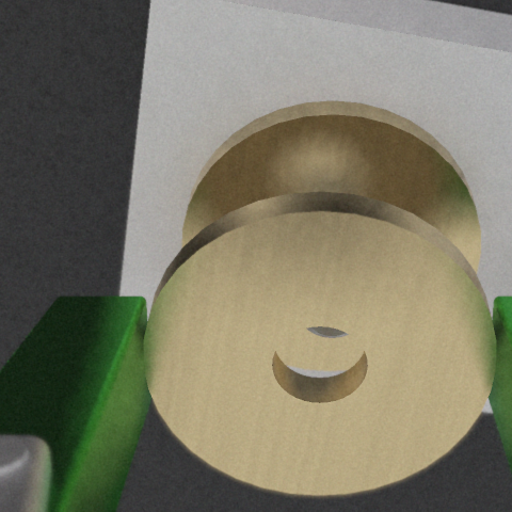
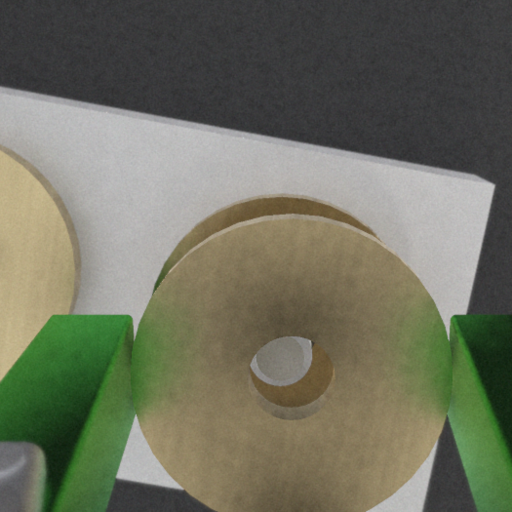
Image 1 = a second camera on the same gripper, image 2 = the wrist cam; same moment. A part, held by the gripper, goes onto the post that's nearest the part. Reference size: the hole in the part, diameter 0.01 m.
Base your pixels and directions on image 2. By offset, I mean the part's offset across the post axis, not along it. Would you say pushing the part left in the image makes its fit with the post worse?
No
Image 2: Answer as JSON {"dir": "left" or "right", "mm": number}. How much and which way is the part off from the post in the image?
{"dir": "right", "mm": 1.4}
